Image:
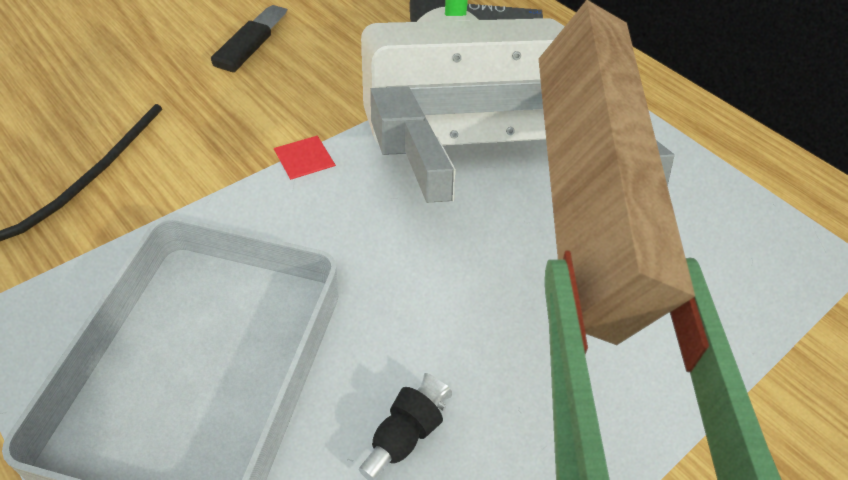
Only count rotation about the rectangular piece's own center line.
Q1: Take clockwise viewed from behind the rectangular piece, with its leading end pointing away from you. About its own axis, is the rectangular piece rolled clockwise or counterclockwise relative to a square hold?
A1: Clockwise

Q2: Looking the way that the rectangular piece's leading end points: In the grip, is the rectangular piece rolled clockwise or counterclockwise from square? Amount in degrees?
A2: Clockwise, 29°

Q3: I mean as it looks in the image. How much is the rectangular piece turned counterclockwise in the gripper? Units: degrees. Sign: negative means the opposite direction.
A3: -29
